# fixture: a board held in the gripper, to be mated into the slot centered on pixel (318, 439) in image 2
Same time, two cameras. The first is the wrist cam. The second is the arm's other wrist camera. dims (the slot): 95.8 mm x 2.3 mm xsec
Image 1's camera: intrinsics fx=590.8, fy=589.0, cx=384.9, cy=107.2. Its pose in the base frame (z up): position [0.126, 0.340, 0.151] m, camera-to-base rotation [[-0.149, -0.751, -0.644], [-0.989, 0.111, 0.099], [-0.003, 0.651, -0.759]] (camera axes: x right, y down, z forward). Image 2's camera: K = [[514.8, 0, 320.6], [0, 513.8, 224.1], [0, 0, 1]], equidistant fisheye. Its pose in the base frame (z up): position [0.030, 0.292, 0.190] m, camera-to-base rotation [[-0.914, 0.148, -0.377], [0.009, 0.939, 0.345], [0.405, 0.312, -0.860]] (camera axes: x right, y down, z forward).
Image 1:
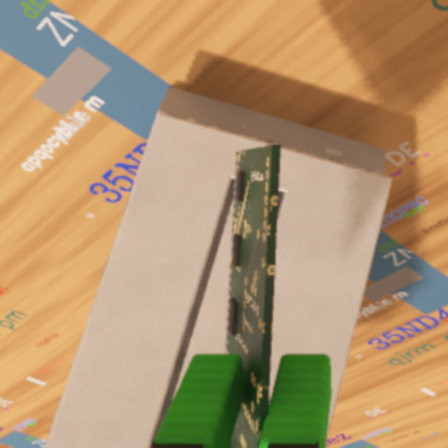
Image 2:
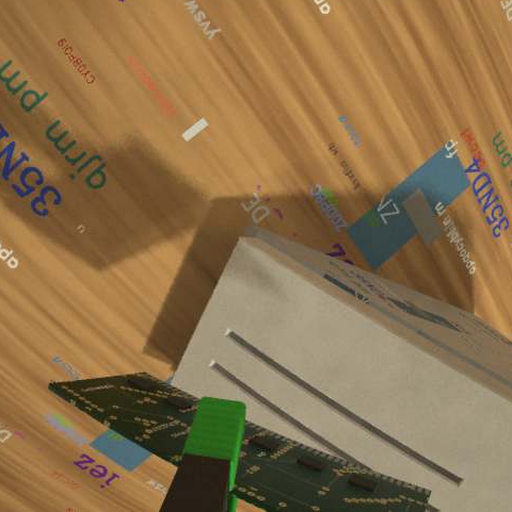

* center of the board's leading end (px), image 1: (228, 354)
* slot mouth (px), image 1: (184, 346)
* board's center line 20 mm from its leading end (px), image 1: (241, 382)
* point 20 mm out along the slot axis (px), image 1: (181, 368)
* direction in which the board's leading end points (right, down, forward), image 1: [-0.38, 0.10, 0.92]
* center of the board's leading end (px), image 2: (272, 434)
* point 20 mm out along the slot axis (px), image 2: (295, 459)
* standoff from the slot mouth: 30.6 mm
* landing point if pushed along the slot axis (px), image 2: (311, 407)
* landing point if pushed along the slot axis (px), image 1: (224, 324)
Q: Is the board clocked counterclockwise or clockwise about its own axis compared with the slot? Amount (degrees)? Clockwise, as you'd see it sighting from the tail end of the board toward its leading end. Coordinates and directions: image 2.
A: 13.6° counterclockwise
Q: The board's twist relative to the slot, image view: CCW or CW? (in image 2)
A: CCW
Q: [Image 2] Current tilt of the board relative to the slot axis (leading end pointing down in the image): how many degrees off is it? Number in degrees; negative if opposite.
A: 5.4
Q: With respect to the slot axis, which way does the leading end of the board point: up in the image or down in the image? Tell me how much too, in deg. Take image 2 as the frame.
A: 5.4° down
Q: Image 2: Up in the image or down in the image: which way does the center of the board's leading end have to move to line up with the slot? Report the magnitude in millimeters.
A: 11.5 mm down
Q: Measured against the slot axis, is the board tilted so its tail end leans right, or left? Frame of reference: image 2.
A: right
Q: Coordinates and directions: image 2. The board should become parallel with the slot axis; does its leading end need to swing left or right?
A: right
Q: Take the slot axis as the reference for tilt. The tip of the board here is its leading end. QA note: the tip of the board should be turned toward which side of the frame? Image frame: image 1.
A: Right
